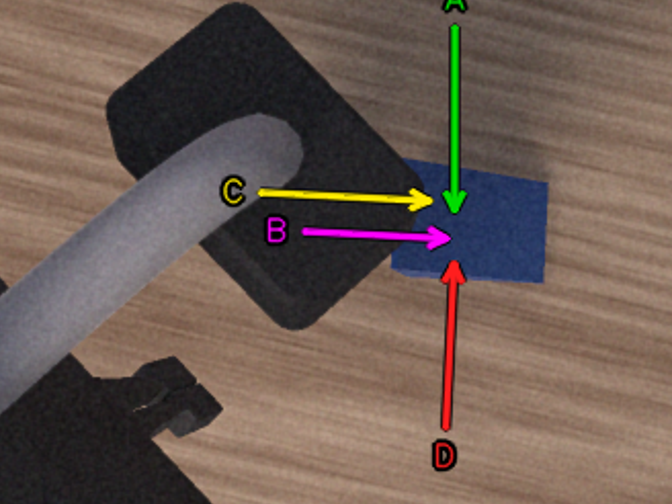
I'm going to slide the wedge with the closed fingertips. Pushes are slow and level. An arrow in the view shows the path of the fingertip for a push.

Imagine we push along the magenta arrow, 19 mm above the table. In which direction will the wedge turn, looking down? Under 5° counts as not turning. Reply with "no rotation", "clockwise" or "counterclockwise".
counterclockwise
